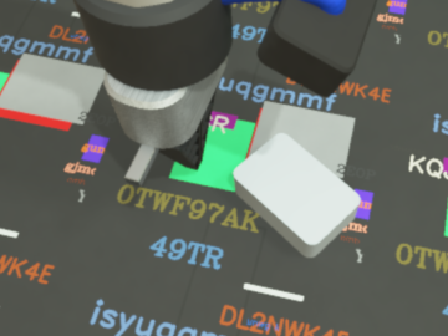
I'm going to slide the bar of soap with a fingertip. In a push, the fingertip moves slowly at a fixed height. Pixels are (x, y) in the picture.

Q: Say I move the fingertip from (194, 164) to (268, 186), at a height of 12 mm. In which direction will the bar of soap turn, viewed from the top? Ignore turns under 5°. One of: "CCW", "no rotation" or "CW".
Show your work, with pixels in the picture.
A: In the picture, it goes mostly right.
The center of mass is at (295, 194).
The push's line passes through the center of mass.
Pushing right, through the center of mass, slides it with almost no turn.
Answer: no rotation
